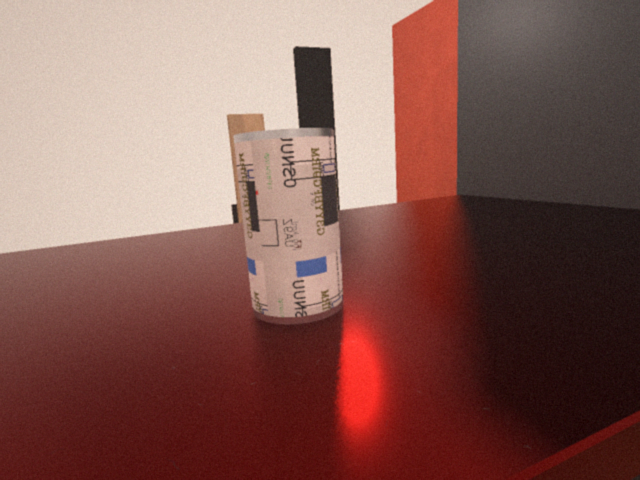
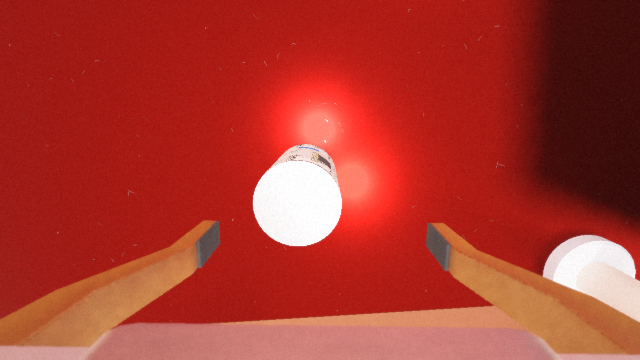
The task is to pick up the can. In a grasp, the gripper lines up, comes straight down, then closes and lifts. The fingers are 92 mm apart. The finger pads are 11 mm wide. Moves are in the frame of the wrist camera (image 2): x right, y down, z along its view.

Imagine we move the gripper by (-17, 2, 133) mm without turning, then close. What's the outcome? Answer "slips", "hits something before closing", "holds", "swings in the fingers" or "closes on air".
holds
